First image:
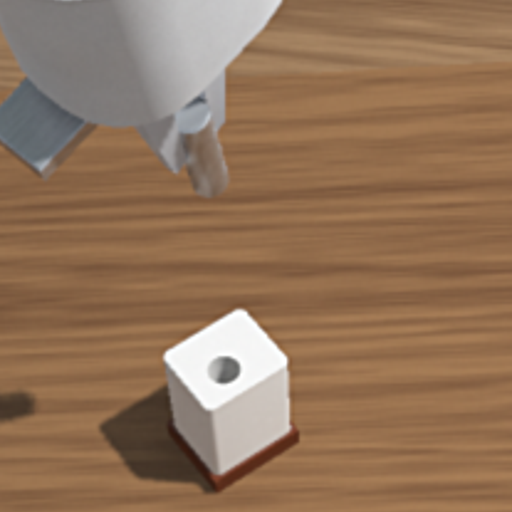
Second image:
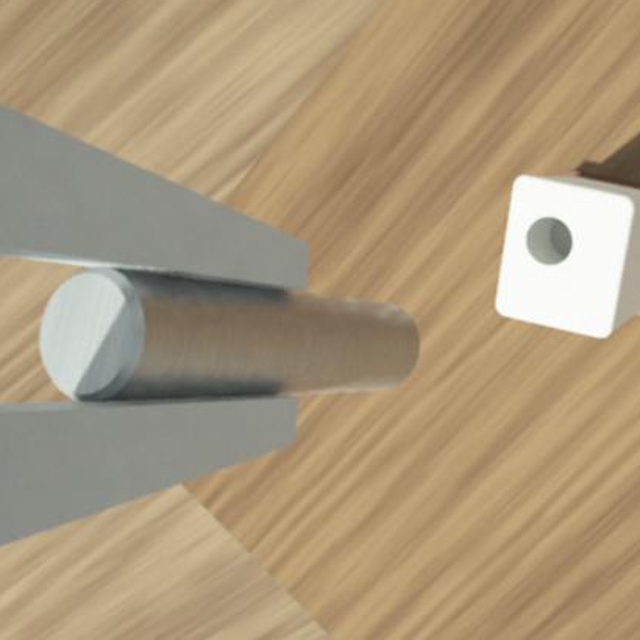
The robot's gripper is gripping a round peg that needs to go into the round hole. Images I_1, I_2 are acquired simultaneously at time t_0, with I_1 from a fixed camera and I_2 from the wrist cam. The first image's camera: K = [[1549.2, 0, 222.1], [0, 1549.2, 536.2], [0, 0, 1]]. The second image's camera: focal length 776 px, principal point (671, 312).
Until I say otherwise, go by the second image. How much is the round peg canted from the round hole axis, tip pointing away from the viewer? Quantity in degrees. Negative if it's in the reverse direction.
-3
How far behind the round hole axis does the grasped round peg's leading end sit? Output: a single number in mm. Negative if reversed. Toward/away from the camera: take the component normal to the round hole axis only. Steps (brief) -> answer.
The second image: tip at (385, 346), round hole at (549, 241)
The first image: tip at (210, 181), round hole at (223, 369)
Let g be the gap along the axis, d the offset away from the second image's camera, and s the offset downward in the second image
s ≈ 9.3 mm
In the second image it looks 24.8 mm out along the axis: 0.33 g + 0.94 d - 0.07 s = 24.8
In the first image it looks 58.1 mm out along the axis: 0.57 g - 0.44 d + 0.69 s = 58.1
Solving: g = 87.8 mm, d = -3.7 mm
Answer: -3.7
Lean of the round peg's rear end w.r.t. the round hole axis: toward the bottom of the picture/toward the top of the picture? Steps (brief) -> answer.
Tip at (385, 346)
30 mm back along its center line: (193, 338)
If it were straight, that would be at (223, 409)
The difference has a component of 76.7 px toward the top of the picture
At about 10.23 px/mm, that's 76.7 / 10.23 = 7.5 mm
Its rear end leans asin(7.5 / 30) = 14° that way, so its tip points toward the bottom of the picture
Answer: Up
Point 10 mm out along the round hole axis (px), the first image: (222, 353)
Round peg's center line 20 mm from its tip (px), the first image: (200, 149)
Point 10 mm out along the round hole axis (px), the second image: (535, 244)
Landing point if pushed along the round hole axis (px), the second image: (573, 273)
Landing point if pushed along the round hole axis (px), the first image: (227, 347)
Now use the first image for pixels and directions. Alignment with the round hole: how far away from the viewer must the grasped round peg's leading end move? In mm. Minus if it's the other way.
-9.7
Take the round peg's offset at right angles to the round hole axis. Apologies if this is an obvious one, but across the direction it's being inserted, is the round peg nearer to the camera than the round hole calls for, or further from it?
further
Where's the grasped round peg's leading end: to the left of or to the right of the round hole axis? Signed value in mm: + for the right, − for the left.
2.0
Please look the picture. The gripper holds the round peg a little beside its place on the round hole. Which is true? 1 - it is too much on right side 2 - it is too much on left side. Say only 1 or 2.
1
